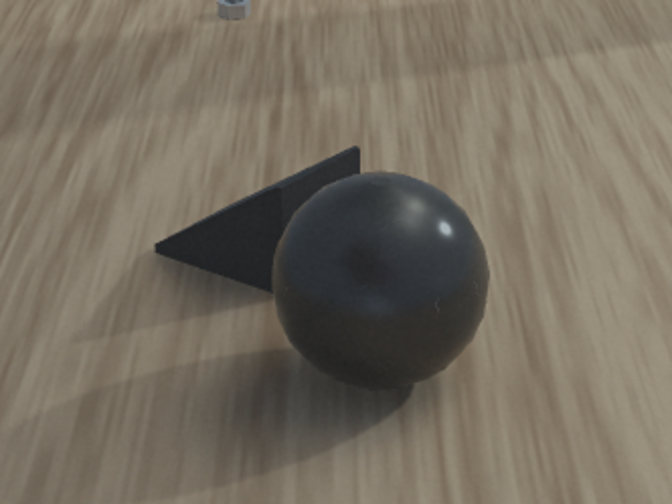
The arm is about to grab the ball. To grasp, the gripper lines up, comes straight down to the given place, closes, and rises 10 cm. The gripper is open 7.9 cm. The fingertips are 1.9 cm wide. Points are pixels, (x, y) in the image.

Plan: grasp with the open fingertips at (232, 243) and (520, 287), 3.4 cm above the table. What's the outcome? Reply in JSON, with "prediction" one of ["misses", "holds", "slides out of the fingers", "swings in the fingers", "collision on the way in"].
{"prediction": "holds"}
